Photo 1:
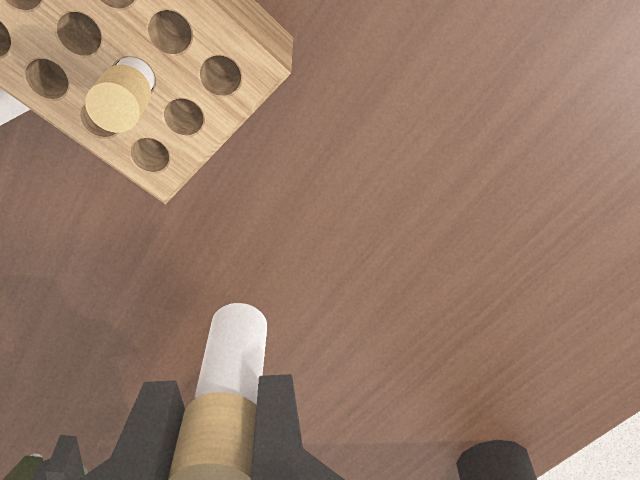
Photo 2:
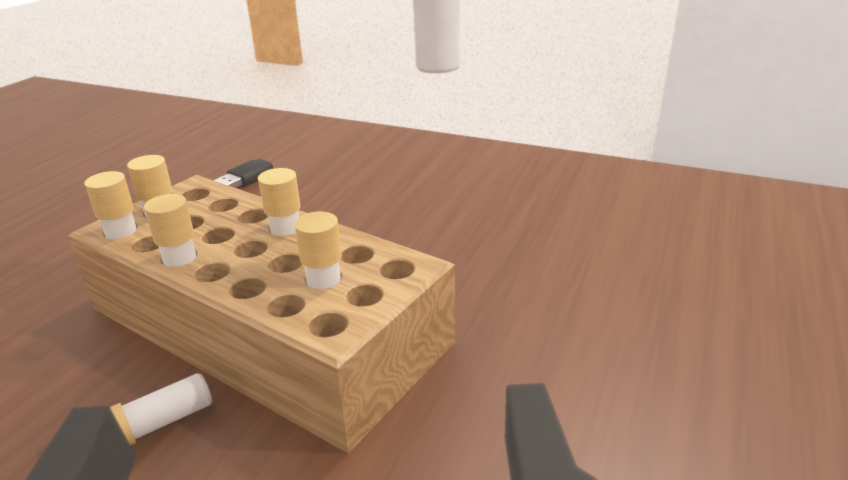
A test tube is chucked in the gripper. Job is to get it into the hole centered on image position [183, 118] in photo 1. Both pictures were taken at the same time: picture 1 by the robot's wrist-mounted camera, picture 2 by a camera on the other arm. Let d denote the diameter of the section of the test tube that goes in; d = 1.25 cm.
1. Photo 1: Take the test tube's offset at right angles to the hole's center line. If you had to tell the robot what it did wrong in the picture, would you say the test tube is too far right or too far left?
I'd say it's too far right.

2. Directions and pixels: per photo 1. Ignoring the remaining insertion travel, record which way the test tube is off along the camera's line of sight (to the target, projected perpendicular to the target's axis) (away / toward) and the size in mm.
Away, 4 mm

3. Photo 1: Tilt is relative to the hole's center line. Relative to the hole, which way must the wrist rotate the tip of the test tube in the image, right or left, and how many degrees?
Left, 1.5 degrees

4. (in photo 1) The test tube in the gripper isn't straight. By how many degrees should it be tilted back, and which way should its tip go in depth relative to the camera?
3.0°, tip toward the camera
